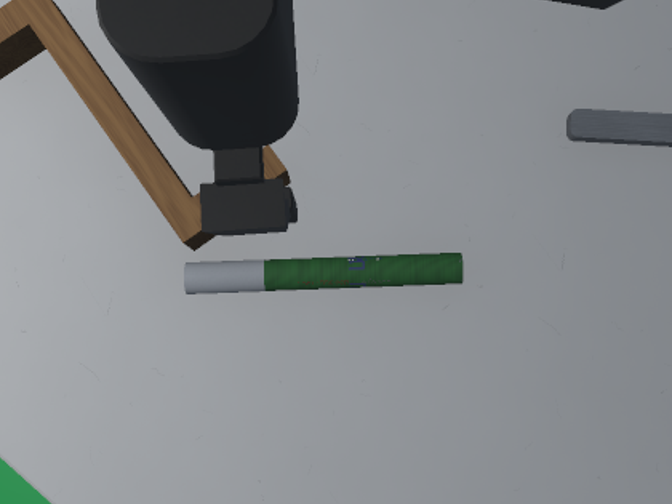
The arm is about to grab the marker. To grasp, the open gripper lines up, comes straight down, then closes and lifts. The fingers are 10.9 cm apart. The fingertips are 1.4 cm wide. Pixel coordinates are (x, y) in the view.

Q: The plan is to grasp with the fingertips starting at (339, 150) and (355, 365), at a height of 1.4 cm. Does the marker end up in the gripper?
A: No.
